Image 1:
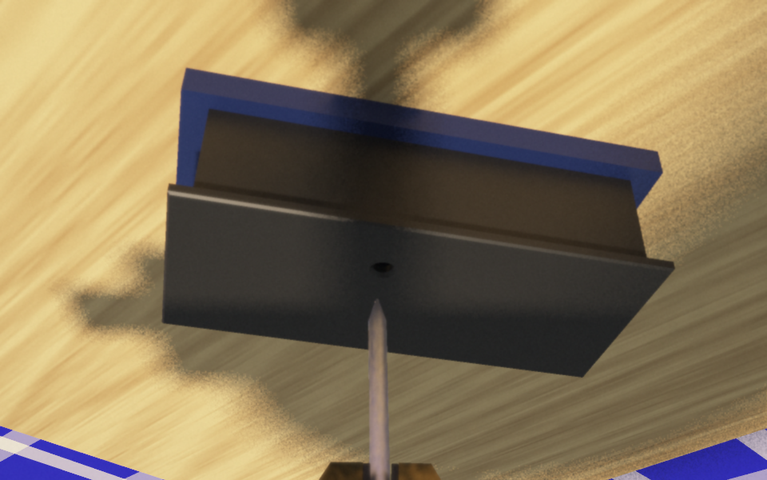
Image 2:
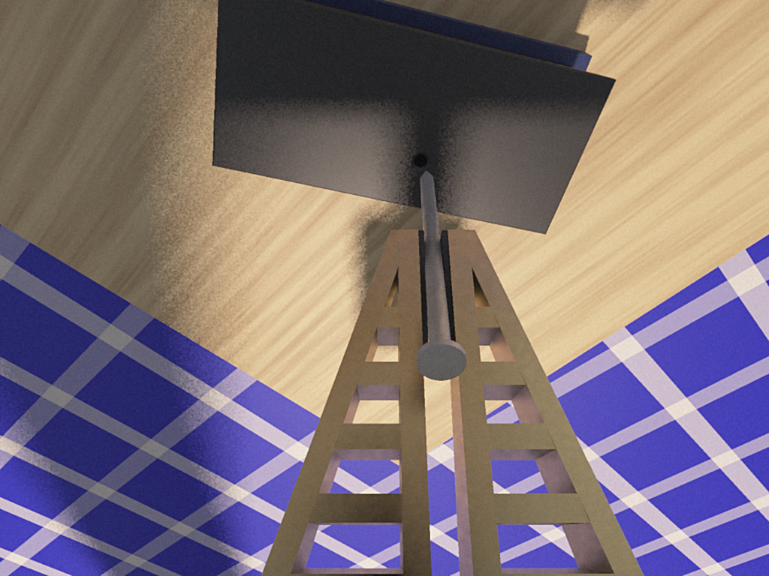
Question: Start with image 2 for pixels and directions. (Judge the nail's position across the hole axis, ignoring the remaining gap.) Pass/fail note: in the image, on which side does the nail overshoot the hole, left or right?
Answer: Right
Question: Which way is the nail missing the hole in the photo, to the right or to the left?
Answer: It's missing it to the right.
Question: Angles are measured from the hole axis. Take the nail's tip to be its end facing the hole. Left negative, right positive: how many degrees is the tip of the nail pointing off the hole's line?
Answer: 2°
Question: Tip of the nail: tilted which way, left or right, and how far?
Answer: 2° to the right
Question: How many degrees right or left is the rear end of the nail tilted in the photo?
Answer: 2° left.
